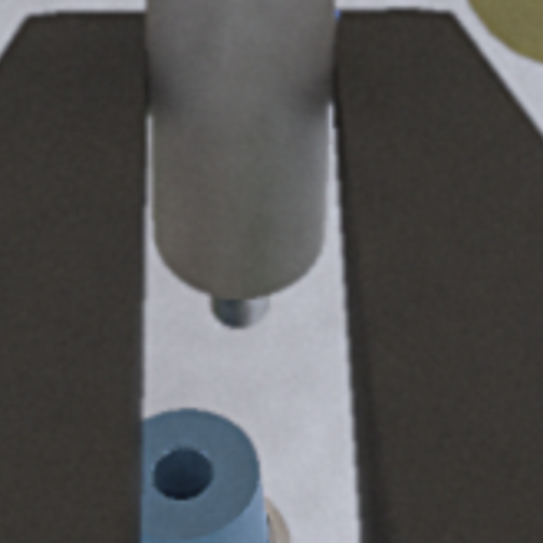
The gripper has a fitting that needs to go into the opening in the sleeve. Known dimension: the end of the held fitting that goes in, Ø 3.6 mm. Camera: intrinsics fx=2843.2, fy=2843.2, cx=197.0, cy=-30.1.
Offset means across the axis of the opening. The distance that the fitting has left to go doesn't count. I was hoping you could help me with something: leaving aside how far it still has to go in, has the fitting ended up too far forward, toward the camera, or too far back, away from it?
back
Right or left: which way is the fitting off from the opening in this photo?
It's off to the right.
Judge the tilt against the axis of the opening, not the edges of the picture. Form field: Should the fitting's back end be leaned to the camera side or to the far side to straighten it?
The back end should be leaned 2° to the far side.
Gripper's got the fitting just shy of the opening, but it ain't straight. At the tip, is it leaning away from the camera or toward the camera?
Away
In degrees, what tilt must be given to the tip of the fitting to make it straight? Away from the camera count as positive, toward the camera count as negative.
-2°
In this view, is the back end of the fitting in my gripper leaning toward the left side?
No
